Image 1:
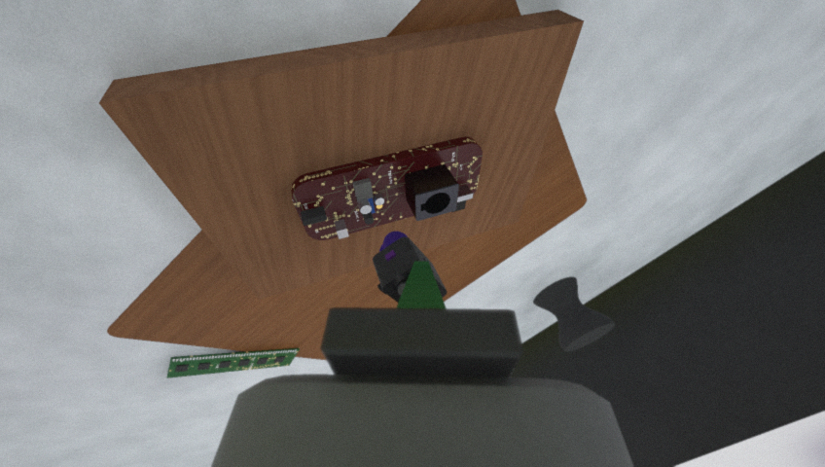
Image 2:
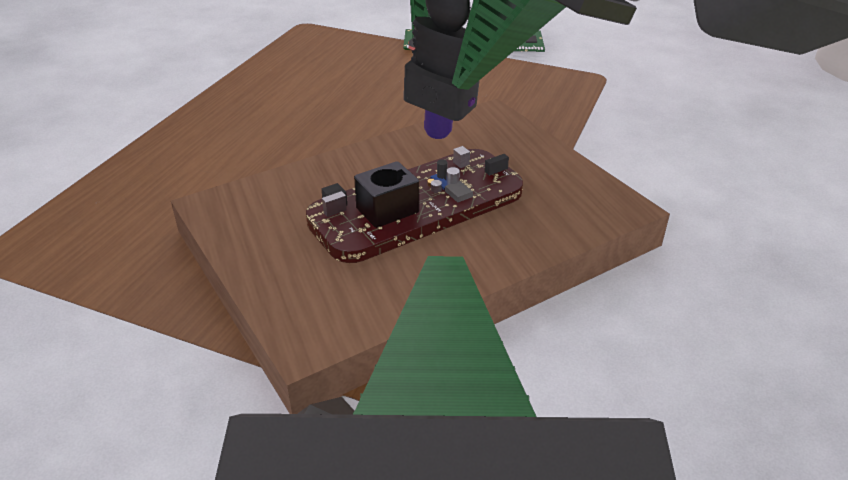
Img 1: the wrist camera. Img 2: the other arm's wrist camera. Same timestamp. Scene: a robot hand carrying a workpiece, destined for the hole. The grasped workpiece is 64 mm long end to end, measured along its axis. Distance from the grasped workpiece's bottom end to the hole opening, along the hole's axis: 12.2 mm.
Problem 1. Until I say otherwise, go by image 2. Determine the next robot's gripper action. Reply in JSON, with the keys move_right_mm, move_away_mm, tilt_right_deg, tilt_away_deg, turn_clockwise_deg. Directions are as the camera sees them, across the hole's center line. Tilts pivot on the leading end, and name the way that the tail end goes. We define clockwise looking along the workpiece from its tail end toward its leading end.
{"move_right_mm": -20.6, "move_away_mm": -14.1, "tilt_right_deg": -3, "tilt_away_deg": 5, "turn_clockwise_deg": 26}
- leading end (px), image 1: [393, 239]
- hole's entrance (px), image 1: [437, 203]
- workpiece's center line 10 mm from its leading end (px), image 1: [400, 255]
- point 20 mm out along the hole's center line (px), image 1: [455, 234]
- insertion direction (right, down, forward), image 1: [-0.33, -0.71, 0.62]
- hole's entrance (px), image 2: [386, 177]
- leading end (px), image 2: [437, 132]
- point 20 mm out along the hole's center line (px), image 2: [384, 133]
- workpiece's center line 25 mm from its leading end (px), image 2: [441, 78]
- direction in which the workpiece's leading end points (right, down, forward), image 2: [-0.05, 0.73, 0.69]
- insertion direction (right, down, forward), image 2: [0.00, 0.78, 0.62]
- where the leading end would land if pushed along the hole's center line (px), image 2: [437, 158]
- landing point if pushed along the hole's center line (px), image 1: [386, 219]

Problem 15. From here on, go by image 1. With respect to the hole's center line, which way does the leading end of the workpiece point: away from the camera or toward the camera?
away

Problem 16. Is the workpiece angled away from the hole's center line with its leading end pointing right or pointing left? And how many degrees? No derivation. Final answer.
left, 1.8 degrees
